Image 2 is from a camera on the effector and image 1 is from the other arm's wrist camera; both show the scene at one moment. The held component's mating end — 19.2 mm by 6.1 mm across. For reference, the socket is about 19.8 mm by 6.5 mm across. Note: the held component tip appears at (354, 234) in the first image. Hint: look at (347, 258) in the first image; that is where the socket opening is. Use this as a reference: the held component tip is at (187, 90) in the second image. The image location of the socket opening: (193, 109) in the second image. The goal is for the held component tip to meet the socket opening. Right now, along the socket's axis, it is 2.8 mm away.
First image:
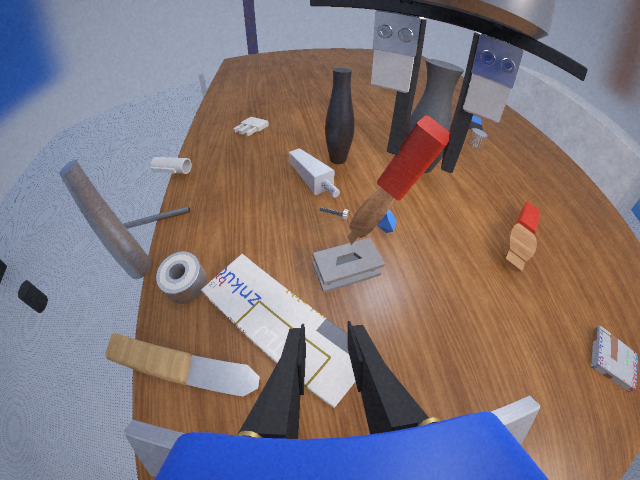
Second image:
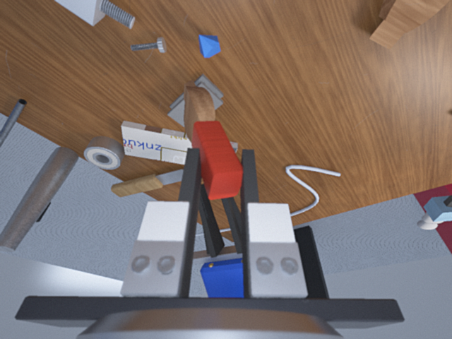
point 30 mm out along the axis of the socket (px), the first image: (352, 229)
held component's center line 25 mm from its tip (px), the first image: (370, 214)
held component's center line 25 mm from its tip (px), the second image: (194, 108)
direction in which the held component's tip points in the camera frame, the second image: [-0.32, -0.71, 0.63]
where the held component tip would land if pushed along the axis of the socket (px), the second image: (188, 89)
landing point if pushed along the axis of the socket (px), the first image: (354, 237)

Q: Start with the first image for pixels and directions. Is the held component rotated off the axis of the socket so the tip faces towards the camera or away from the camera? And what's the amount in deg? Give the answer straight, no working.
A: 3.0° away

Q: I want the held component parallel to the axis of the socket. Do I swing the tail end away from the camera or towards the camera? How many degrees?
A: 3.0° away

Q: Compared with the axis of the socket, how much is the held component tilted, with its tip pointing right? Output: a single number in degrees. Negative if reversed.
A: -18.7

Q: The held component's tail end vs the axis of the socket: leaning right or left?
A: right

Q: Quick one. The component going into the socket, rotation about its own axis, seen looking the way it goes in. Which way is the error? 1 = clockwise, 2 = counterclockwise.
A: 2

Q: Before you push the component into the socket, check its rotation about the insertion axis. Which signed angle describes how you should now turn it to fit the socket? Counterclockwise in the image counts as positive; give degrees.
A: -35.2°

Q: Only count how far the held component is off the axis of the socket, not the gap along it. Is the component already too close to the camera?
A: No

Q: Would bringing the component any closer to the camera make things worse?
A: No

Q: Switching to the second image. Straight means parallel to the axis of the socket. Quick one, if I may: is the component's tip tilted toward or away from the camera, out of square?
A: Away

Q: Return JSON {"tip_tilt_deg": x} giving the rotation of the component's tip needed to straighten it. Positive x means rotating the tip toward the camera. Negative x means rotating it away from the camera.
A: {"tip_tilt_deg": 7.0}
